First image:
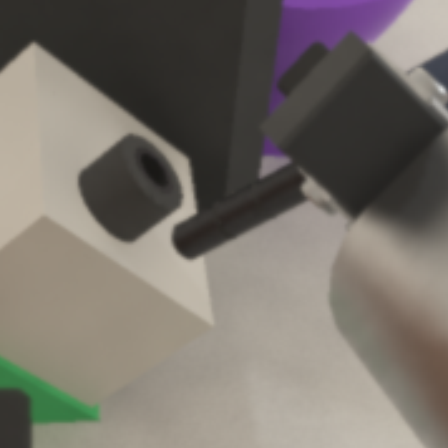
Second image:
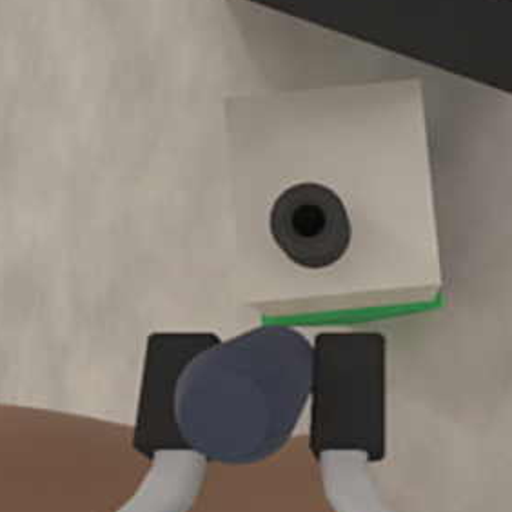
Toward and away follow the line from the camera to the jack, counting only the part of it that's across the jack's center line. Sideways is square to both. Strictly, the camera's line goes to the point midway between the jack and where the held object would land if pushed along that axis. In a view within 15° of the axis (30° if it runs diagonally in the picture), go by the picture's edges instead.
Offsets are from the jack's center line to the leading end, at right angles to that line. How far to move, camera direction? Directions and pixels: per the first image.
23.1 mm away from the camera.
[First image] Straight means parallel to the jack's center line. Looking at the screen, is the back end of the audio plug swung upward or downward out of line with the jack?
downward
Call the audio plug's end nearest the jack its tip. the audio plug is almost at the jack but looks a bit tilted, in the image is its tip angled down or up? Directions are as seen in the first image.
its tip is angled up.
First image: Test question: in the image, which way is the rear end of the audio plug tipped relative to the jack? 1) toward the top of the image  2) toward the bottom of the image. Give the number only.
2
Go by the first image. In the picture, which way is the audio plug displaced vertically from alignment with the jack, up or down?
Down
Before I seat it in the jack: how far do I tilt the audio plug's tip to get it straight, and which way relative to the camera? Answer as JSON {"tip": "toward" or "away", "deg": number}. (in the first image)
{"tip": "toward", "deg": 5}
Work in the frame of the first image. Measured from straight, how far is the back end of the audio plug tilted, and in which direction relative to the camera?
5°, toward the camera
